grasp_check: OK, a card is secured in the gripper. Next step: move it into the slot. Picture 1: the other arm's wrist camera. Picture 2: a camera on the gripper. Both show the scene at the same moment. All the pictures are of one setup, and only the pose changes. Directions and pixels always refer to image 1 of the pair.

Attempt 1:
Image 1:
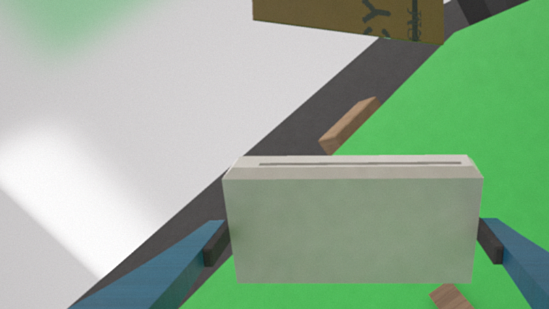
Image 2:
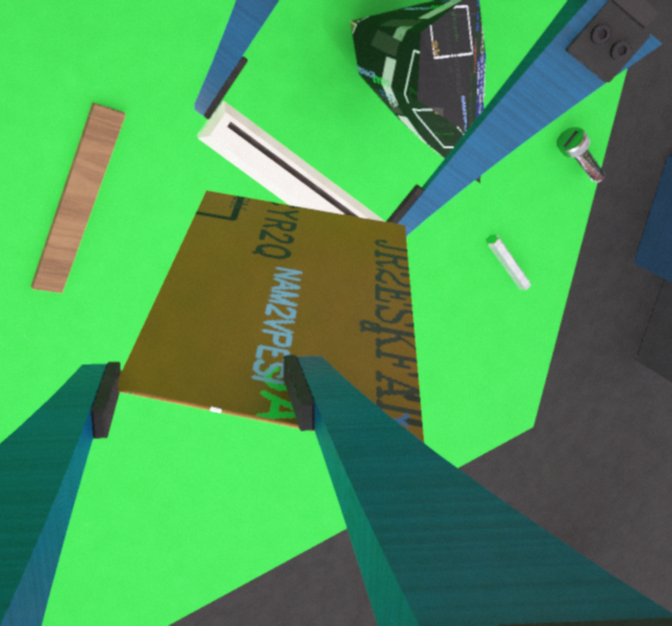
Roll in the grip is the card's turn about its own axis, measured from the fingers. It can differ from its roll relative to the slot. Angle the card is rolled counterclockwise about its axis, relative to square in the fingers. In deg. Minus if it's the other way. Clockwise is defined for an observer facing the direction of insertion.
-7

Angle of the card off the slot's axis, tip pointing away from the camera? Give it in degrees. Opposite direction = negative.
-22
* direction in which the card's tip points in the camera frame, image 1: [0.01, 1.00, 0.06]
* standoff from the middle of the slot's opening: 33 mm

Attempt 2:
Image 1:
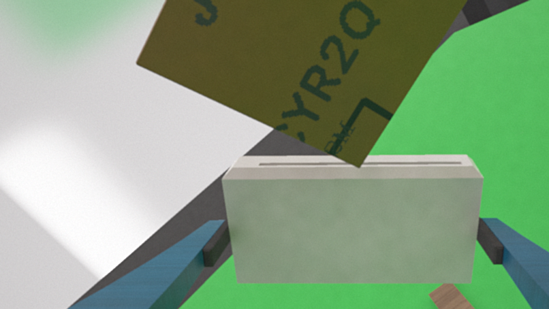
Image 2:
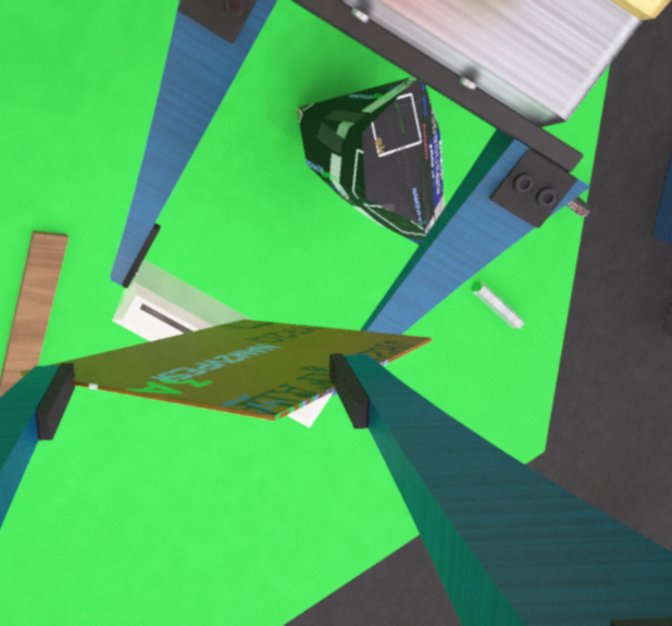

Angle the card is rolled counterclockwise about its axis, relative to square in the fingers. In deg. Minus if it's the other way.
-3

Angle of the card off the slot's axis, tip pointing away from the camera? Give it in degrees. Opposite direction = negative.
-8
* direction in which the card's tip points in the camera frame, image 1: [-0.53, 0.82, 0.22]
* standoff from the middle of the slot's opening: 18 mm

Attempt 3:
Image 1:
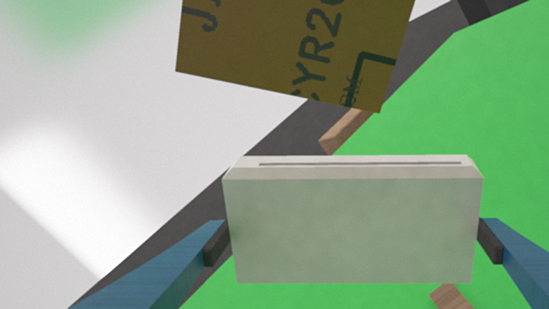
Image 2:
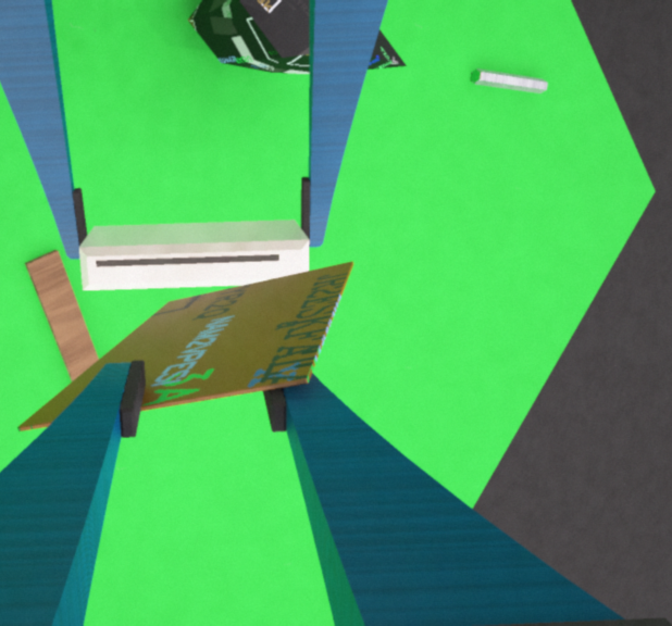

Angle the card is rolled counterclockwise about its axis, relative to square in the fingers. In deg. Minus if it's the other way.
14

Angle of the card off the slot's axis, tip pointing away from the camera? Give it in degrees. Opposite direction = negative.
3
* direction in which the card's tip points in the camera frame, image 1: [-0.27, 0.86, 0.44]
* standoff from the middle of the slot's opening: 19 mm
